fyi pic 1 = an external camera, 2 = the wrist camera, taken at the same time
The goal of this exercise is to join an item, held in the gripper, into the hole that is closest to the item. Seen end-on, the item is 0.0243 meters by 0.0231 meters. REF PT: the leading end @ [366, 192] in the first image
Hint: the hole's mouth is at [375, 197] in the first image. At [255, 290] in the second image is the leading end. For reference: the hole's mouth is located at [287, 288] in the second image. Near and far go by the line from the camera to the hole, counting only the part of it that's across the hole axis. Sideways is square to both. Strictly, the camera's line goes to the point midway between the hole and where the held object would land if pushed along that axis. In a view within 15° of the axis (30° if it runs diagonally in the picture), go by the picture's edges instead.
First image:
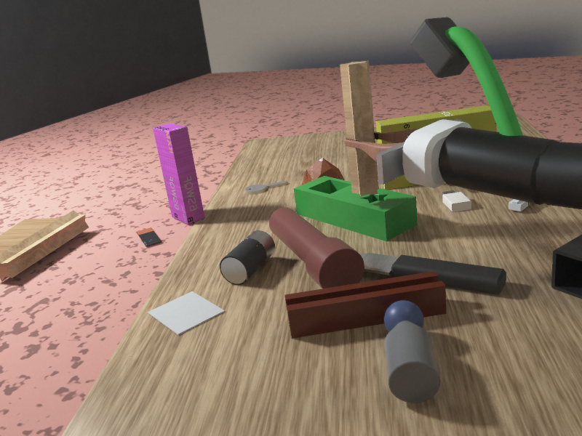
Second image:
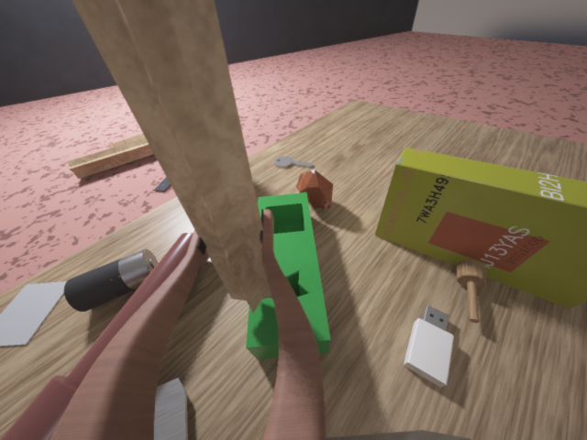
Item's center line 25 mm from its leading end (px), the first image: [364, 164]
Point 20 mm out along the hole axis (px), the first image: [374, 176]
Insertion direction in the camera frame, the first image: [0.12, 0.92, 0.37]
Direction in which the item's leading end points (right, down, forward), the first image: [0.12, 0.94, 0.32]
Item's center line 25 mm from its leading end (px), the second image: [245, 263]
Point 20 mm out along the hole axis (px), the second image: [283, 271]
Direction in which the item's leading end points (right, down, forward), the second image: [0.05, 0.72, 0.69]
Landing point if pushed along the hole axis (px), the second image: [259, 299]
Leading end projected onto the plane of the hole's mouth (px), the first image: [367, 204]
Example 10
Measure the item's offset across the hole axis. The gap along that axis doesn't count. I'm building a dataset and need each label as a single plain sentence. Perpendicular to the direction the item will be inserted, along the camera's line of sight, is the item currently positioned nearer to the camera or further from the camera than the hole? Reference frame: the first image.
It is positioned nearer to the camera.
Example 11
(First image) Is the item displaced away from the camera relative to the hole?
No
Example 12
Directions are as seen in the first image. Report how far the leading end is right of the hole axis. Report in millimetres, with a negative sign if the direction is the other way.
-7.7
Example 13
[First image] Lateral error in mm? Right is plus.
-7.7 mm
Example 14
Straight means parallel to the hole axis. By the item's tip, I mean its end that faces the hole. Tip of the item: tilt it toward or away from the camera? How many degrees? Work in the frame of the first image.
Away, 3°
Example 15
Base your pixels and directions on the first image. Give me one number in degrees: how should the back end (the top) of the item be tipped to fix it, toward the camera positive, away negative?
+3°
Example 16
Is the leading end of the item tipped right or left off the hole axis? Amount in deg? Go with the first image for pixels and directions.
0°
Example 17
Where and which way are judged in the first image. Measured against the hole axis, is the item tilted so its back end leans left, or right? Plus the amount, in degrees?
0°
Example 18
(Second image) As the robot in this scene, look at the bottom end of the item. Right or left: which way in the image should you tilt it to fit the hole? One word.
right
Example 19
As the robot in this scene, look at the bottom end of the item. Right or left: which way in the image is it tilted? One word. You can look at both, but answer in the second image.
left
